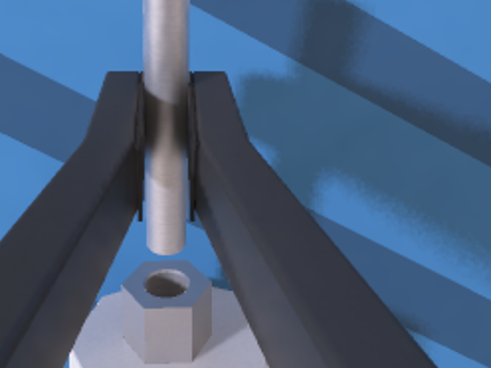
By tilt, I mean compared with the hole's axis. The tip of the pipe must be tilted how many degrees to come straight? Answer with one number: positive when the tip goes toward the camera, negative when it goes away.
+7°

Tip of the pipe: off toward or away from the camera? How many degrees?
Away, 7°
